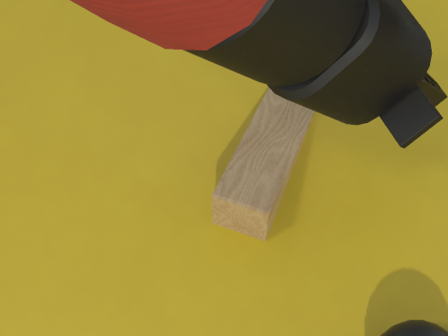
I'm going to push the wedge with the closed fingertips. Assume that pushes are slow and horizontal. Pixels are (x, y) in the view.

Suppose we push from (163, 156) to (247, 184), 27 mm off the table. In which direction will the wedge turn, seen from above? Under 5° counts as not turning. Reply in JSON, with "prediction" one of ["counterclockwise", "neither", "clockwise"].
{"prediction": "counterclockwise"}
